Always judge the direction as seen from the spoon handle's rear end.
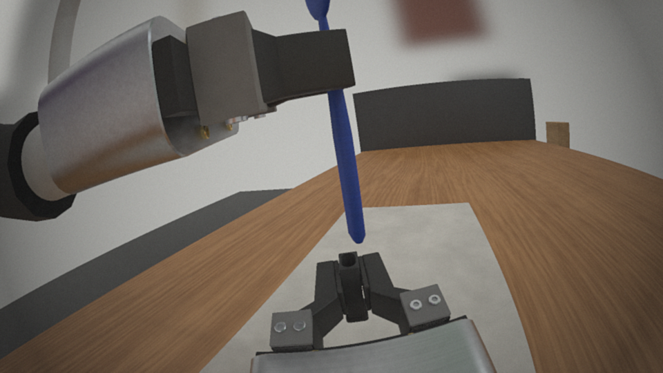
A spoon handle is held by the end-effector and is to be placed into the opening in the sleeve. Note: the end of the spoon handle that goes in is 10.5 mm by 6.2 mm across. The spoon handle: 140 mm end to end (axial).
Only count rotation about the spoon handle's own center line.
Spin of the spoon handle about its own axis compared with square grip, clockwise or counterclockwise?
Counterclockwise
